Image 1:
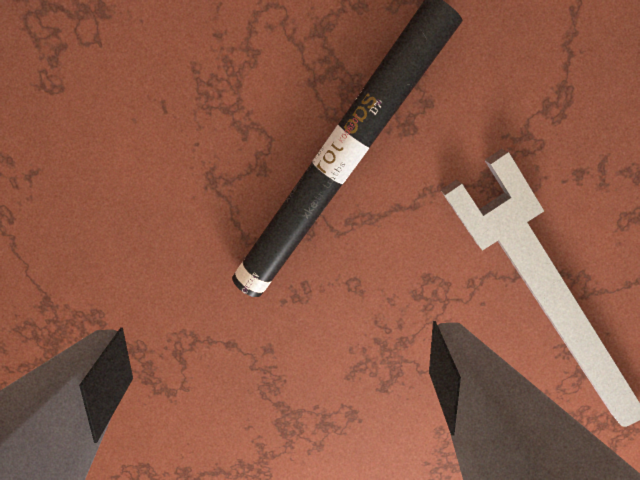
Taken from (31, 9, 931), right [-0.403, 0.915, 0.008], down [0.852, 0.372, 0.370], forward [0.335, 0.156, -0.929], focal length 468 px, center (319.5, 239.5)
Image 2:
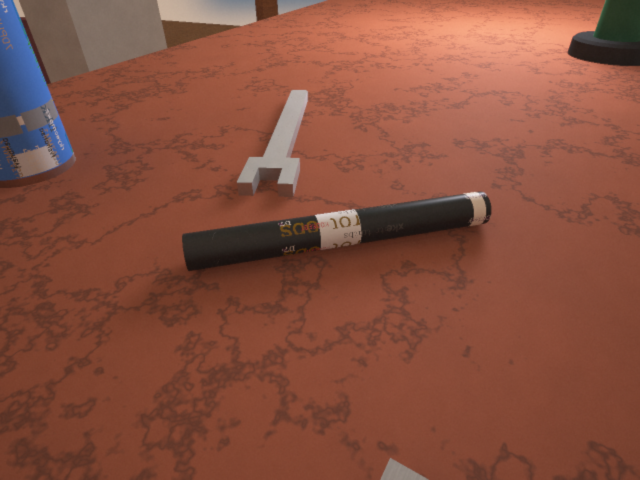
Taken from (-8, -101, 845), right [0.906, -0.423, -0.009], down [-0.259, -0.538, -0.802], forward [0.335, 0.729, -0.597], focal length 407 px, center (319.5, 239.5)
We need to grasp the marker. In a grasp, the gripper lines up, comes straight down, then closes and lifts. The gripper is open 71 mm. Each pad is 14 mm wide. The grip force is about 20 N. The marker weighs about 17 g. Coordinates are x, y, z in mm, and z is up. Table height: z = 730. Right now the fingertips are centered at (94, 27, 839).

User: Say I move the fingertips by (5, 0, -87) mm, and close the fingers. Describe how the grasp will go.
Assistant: The fingers miss it, and close on air.

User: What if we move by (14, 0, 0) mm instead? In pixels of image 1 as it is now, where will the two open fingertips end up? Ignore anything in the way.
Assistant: (113, 397) and (403, 391)

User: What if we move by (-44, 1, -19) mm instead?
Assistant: (208, 167) and (502, 161)

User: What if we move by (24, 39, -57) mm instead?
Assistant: (269, 347) and (457, 343)

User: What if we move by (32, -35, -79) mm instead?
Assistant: (93, 270) and (270, 266)

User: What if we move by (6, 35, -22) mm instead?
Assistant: (267, 364) and (509, 359)

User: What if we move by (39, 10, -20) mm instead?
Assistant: (151, 423) and (384, 419)

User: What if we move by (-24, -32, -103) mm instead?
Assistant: (162, 133) and (334, 129)

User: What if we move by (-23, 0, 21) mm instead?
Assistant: (118, 323) and (522, 315)
